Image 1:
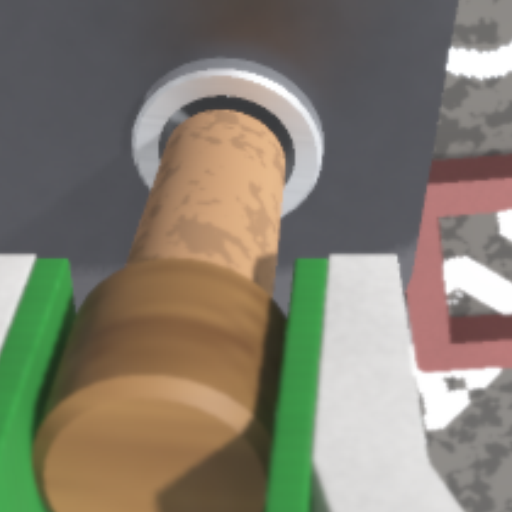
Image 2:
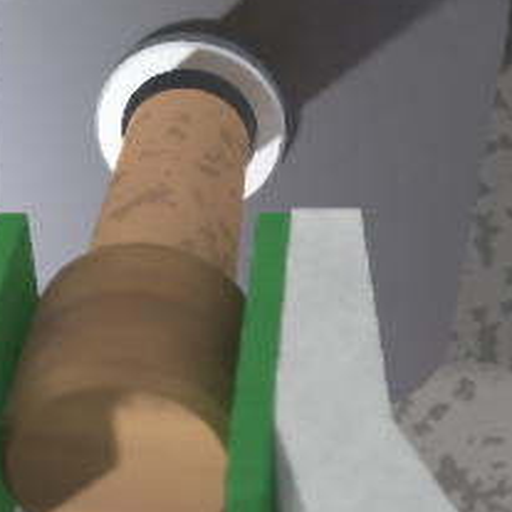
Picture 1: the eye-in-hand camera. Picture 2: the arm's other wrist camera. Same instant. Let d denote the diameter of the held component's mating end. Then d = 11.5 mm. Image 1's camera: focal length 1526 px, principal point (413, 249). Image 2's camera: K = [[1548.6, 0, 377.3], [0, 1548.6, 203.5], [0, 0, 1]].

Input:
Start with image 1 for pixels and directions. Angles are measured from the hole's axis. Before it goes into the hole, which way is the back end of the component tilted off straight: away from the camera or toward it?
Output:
The back end is tilted 4.2° toward the camera.
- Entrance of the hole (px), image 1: (226, 154)
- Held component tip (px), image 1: (224, 163)
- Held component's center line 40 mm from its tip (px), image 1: (160, 465)
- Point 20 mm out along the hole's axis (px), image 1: (201, 296)
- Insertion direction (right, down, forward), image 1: [0.00, -0.60, 0.80]
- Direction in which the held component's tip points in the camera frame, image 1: [0.00, -0.54, 0.84]
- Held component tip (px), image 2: (187, 142)
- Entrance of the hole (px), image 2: (189, 132)
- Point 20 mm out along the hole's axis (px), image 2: (161, 244)
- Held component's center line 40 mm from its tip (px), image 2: (123, 452)
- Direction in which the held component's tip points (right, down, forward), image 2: [0.00, -0.54, 0.84]
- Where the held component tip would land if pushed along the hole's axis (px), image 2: (189, 133)
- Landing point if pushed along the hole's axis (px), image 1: (226, 152)
